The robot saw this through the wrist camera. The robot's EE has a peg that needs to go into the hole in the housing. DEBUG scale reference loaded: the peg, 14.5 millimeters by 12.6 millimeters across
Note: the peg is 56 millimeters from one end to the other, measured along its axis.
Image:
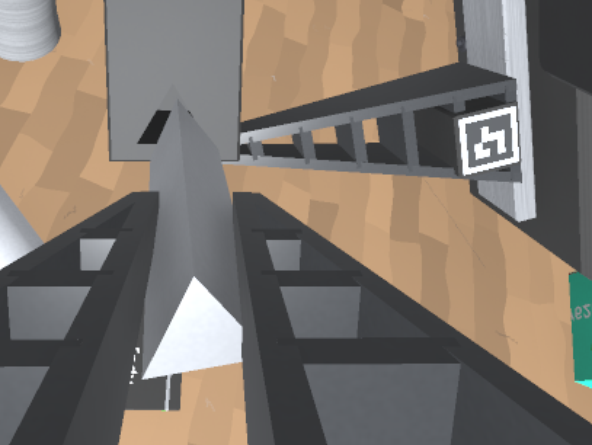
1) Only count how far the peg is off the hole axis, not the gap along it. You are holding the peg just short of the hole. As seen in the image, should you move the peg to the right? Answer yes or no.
No

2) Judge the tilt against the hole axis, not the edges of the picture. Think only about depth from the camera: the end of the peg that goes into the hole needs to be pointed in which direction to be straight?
Away from the camera

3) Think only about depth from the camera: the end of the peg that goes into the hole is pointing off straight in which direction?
Toward the camera

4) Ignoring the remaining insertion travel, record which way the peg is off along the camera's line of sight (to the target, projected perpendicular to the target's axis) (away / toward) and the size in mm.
Away, 2.0 mm

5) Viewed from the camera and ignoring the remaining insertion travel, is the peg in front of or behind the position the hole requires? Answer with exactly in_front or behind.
behind

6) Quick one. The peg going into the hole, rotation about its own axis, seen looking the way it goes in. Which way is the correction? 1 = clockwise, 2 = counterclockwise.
1

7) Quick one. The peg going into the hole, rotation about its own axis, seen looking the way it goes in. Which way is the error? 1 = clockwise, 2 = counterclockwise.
2

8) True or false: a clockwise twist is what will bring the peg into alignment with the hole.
True

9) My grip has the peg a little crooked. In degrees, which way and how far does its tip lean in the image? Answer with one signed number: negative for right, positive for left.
4°

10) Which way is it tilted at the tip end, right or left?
left

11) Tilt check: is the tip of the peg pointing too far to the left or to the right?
left
